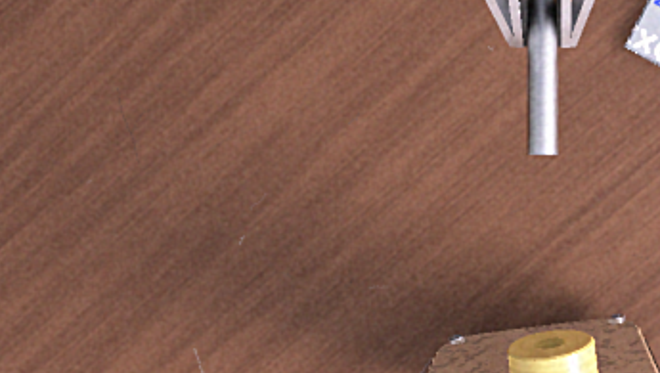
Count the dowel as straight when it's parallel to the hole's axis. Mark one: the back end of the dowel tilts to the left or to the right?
right

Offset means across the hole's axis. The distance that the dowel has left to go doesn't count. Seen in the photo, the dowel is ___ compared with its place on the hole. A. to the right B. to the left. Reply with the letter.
A

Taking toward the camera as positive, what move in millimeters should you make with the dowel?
3.7 mm

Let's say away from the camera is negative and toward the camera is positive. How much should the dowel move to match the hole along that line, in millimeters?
+3.7 mm

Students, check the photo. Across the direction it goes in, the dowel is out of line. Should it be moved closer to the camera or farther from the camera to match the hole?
Closer

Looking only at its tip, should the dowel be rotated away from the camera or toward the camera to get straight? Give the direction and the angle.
Away from the camera, 4.9°

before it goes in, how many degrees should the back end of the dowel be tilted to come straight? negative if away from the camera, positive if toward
+4.9°

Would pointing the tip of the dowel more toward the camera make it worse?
Yes
